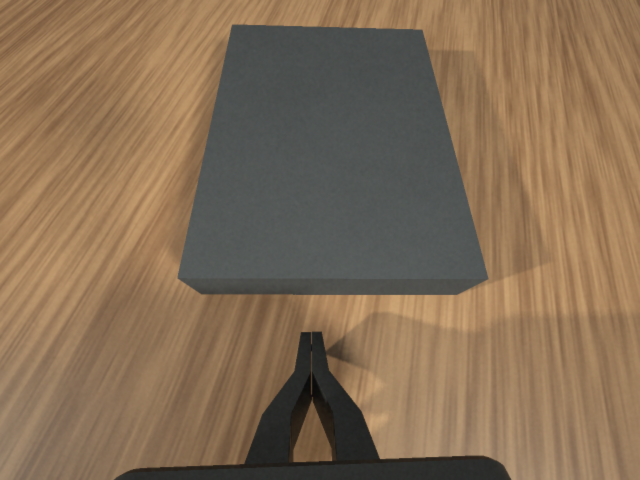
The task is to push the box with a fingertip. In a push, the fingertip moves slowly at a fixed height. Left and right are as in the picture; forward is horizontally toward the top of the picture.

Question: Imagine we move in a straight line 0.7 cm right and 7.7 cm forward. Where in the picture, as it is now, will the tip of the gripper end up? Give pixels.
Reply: [325, 205]

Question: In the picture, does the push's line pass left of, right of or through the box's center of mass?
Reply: Through it

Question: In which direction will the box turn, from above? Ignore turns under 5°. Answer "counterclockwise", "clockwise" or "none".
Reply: none

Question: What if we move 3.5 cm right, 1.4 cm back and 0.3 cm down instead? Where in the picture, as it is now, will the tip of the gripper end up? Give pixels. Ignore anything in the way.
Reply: [386, 378]

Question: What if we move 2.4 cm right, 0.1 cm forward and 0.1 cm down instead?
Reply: [362, 343]
